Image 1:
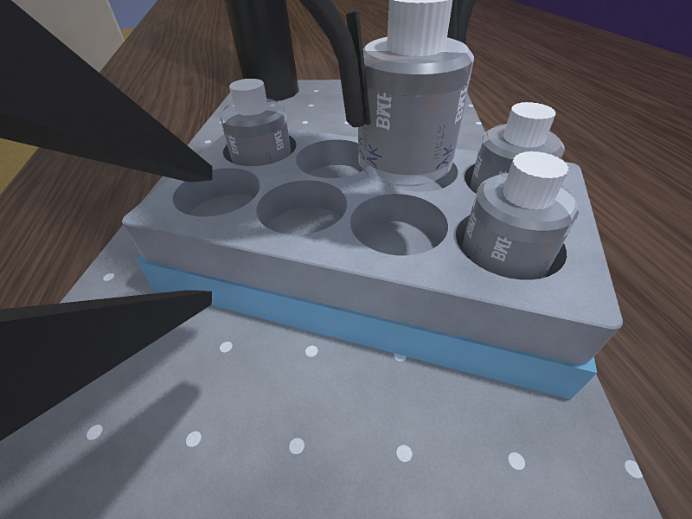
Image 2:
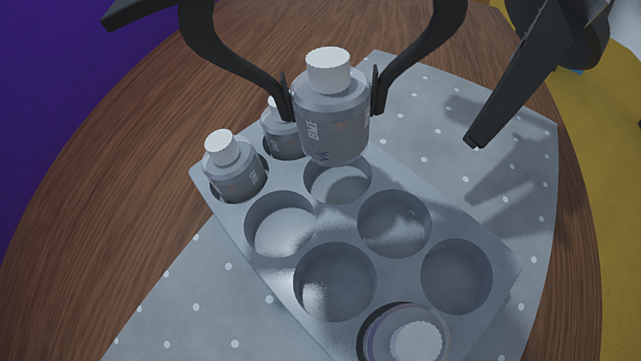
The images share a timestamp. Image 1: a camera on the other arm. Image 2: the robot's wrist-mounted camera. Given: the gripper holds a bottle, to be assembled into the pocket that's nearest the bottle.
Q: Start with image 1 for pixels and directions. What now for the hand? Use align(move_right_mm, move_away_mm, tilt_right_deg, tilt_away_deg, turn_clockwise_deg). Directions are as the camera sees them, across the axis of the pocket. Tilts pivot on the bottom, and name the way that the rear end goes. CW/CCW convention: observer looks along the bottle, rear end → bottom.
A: align(0.0, 0.0, 0, 0, 0)
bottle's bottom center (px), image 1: [404, 163]
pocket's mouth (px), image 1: [398, 221]
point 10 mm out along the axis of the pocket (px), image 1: [400, 202]
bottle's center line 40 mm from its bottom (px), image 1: [416, 38]
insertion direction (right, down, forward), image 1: [0.03, 0.71, 0.71]
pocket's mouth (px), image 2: [337, 174]
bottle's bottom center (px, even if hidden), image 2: [335, 143]
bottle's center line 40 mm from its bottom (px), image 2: [329, 77]
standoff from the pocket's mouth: 27 mm
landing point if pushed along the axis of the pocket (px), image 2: [337, 174]
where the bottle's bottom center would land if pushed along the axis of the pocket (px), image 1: [398, 221]

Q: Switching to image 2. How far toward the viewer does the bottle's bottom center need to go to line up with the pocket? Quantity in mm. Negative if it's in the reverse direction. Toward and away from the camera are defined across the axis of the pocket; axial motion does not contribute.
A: 0
